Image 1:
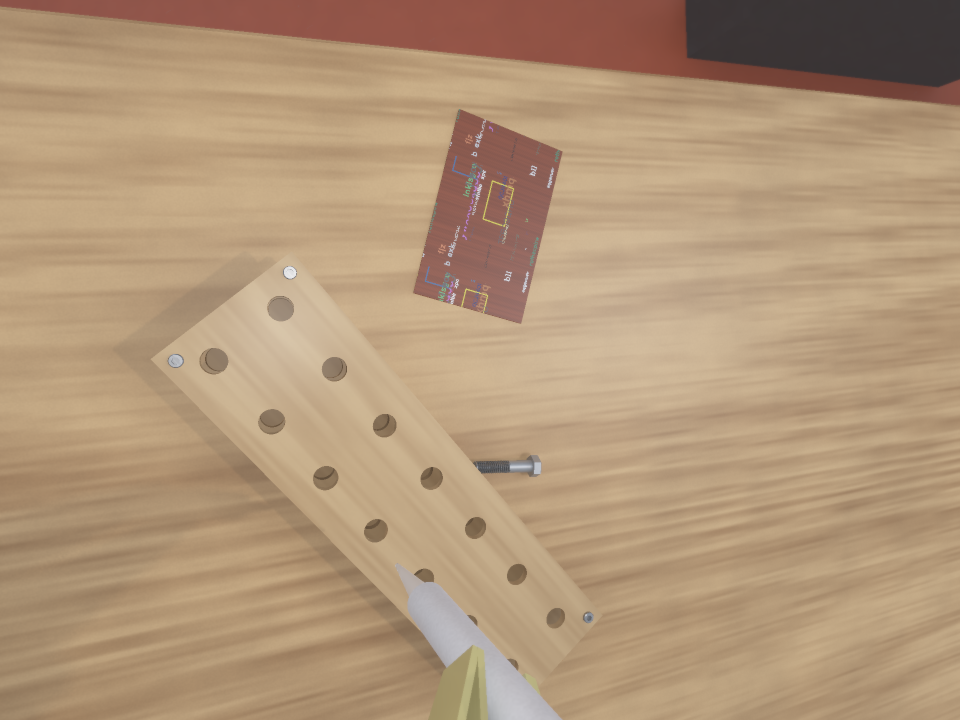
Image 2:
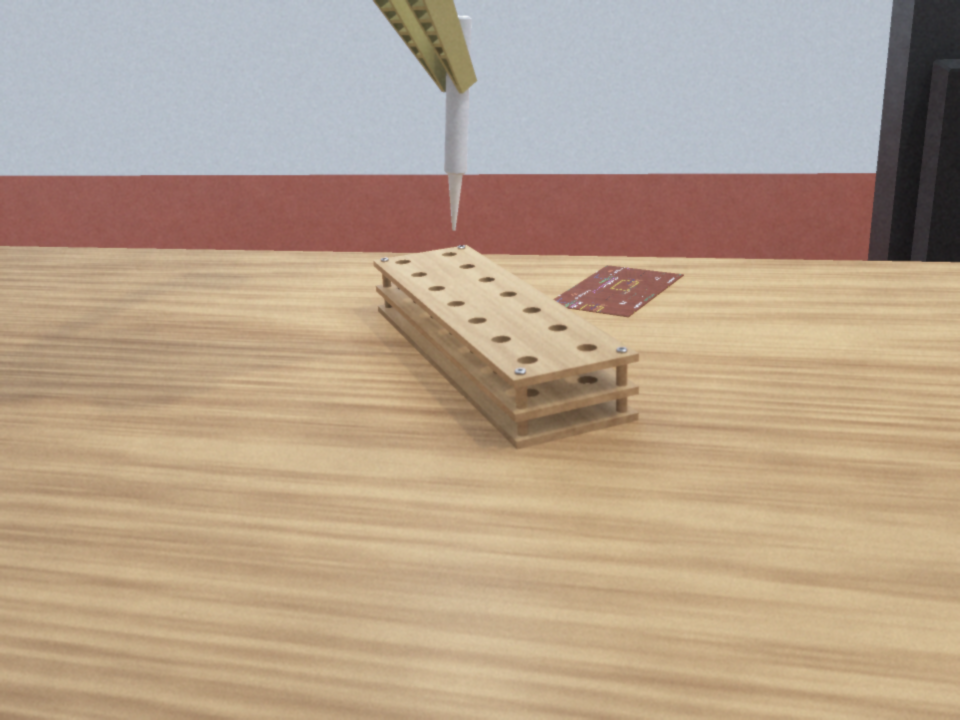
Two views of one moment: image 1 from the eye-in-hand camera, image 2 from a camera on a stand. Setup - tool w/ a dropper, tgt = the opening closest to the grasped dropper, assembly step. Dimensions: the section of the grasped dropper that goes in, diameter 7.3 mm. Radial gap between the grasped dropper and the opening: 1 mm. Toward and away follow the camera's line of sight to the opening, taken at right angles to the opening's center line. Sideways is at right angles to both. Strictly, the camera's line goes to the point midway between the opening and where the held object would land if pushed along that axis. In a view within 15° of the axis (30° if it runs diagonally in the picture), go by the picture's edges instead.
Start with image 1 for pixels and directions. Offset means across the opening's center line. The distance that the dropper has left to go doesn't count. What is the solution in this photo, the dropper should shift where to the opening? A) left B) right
A
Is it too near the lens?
Yes
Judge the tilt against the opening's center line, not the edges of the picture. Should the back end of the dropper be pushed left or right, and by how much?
Left, 5°
